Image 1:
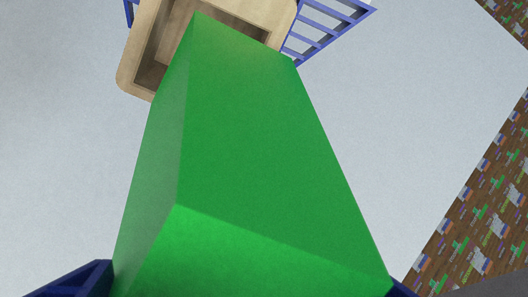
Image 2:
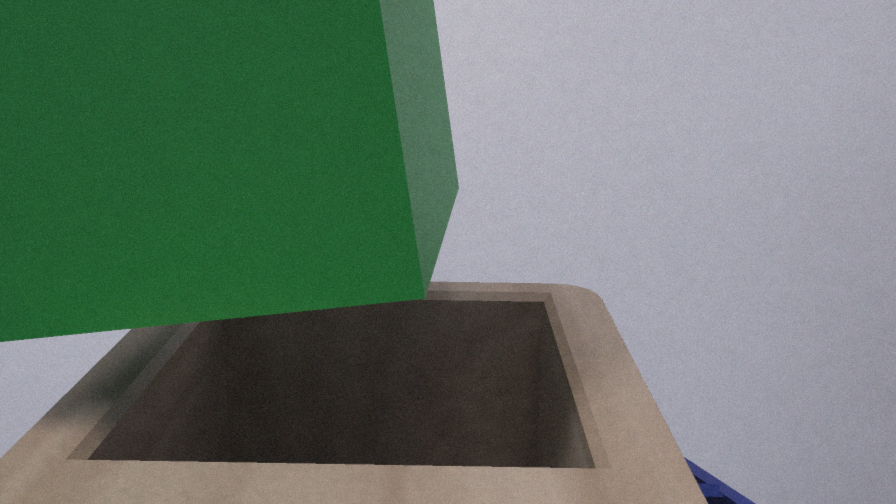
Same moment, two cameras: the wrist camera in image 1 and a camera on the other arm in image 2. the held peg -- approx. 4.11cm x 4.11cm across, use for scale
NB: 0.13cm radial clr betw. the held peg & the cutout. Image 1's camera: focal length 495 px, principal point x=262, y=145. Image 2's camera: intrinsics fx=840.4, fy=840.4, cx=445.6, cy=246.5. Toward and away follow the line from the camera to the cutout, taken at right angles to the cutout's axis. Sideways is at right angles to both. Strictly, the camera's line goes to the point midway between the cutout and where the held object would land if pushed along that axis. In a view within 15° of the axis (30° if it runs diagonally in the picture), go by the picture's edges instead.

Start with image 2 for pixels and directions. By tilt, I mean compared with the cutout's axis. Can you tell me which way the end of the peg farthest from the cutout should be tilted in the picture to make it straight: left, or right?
Right
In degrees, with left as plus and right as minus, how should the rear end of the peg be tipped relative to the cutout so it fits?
-8.6°
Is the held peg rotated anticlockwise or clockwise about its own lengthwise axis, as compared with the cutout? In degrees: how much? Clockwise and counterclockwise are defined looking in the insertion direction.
4.3° clockwise
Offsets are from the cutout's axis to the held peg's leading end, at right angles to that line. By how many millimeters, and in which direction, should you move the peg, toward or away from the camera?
2.7 mm toward the camera
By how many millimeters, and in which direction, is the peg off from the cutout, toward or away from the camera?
2.7 mm away from the camera
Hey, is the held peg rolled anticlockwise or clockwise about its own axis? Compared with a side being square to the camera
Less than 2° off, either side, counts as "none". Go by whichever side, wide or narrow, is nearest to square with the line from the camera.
Clockwise
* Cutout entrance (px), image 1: x=198, y=58
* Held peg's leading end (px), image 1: x=221, y=80
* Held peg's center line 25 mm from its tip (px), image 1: x=222, y=106
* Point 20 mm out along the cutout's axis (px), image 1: x=190, y=73
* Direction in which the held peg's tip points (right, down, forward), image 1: [-0.09, -0.48, 0.87]
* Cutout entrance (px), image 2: x=365, y=356
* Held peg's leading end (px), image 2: x=256, y=251
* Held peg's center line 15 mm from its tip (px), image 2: x=227, y=112
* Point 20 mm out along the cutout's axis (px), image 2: x=363, y=176
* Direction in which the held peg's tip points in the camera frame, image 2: [0.14, 0.95, 0.27]
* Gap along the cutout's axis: 11.5 mm
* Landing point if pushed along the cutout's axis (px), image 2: x=261, y=351
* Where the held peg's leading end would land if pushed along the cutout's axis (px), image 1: x=224, y=71
